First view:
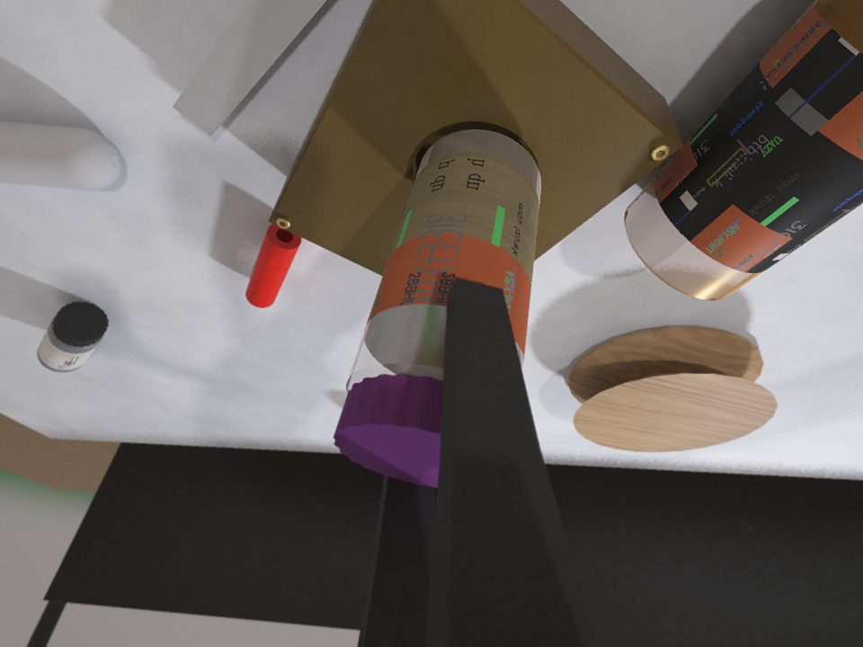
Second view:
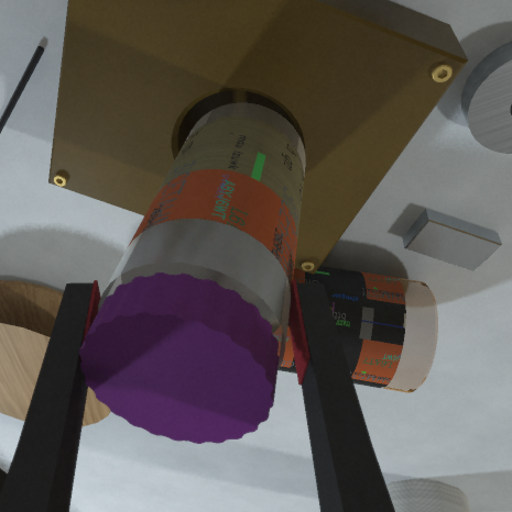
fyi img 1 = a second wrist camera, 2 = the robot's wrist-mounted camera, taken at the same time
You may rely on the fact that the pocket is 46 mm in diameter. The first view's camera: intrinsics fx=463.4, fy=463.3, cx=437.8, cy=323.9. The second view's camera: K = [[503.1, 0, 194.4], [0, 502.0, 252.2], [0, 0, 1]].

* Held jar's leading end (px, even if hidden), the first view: (479, 182)
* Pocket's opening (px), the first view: (472, 183)
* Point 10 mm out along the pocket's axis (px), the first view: (470, 201)
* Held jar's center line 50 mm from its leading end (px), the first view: (456, 286)
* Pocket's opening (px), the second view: (236, 150)
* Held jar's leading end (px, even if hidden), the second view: (244, 159)
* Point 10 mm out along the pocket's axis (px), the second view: (233, 165)
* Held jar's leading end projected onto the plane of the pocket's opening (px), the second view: (245, 155)
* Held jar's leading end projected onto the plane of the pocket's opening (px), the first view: (479, 178)
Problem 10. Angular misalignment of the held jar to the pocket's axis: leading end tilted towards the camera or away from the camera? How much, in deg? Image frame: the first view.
Towards, 1 deg
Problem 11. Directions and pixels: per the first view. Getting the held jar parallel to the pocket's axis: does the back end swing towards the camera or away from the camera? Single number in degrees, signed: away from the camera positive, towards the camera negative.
-1
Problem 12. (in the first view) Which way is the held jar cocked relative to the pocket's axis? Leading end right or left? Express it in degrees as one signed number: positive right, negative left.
6
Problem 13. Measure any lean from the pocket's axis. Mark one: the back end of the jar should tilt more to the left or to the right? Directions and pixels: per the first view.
right
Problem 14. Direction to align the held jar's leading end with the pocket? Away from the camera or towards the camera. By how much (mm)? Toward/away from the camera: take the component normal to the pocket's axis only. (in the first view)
Away, 2.6 mm
